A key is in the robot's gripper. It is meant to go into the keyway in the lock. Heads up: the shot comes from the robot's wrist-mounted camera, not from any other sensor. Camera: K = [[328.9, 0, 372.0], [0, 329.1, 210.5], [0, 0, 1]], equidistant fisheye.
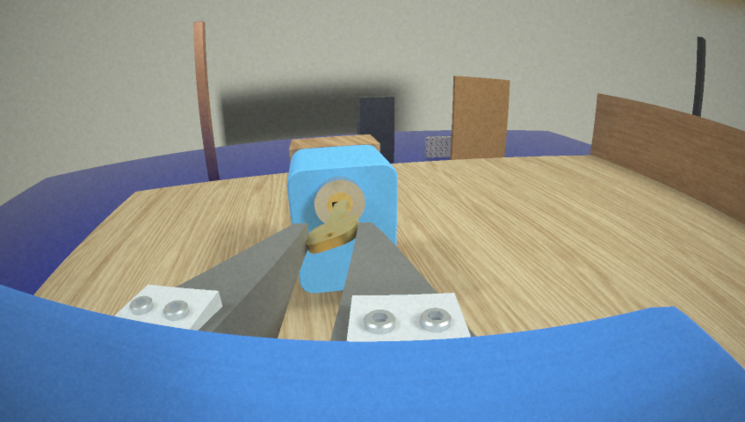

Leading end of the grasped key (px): (343, 202)
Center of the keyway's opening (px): (340, 204)
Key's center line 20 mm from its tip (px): (339, 215)
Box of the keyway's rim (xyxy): [332, 200, 347, 207]
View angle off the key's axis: 17 deg
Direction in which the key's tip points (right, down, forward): [0.01, -0.31, 0.95]
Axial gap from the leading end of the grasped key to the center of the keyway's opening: 16 mm
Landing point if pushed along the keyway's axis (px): (340, 191)

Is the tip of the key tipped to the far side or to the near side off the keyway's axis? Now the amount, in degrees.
8 deg to the far side

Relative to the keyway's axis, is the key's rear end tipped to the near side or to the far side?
Near side

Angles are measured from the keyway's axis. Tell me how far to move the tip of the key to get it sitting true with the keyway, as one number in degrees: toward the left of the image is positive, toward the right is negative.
10°

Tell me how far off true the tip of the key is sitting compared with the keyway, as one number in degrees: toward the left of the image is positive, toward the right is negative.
-10°

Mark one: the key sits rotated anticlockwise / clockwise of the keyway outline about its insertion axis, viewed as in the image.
anticlockwise

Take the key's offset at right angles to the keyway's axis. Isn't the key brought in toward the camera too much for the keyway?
Yes

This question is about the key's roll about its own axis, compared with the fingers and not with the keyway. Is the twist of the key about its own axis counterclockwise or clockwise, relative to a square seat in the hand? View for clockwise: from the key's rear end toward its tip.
Counterclockwise

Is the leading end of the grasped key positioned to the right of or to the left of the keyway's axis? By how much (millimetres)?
2 mm right

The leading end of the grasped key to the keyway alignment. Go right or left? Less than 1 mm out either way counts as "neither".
Left
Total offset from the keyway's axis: 7 mm
